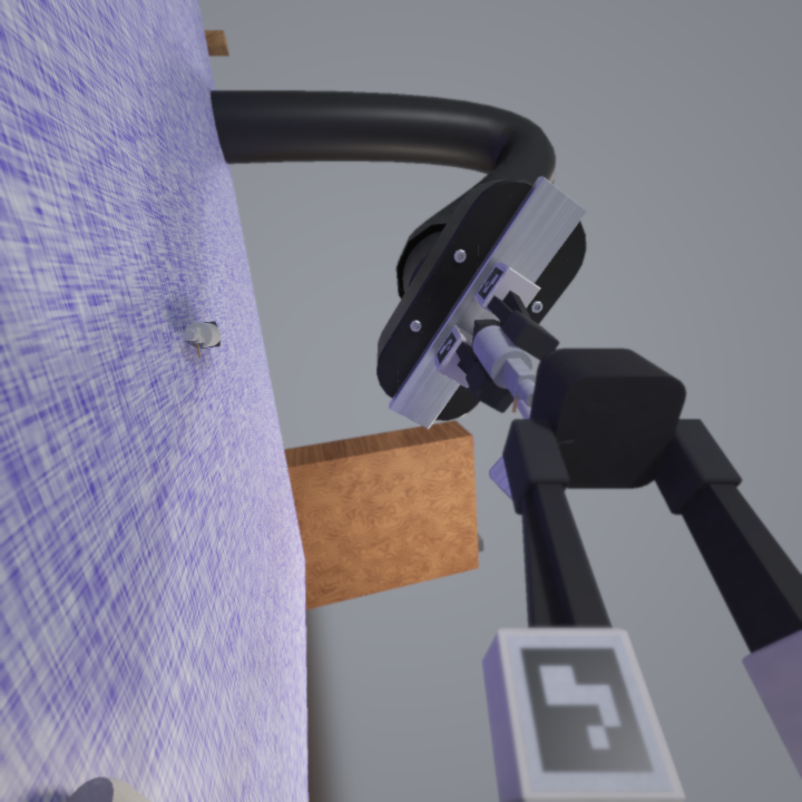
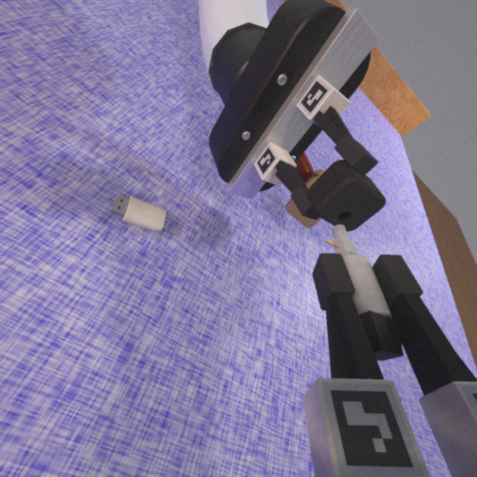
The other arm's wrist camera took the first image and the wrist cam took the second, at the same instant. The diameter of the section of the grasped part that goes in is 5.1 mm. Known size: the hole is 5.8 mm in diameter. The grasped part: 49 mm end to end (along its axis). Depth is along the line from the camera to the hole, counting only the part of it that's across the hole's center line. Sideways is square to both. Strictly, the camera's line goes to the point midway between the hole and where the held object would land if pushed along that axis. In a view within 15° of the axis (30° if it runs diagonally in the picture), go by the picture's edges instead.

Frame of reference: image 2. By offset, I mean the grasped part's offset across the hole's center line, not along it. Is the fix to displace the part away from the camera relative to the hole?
Yes

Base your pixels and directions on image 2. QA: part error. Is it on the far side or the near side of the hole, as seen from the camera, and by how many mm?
Near side, 6 mm

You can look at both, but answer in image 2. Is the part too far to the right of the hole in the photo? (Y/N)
N

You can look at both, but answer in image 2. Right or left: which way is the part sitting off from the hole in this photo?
left

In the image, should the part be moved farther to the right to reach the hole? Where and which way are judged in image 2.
Yes

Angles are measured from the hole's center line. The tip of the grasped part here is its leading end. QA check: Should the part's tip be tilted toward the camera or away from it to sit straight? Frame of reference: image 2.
The tip should be tilted 6.9° away from the camera.

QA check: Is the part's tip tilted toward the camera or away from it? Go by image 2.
The tip is tilted 6.9° toward the camera.

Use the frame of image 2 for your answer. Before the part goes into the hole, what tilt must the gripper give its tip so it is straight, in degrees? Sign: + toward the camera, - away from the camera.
-6.9°

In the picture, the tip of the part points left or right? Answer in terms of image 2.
right
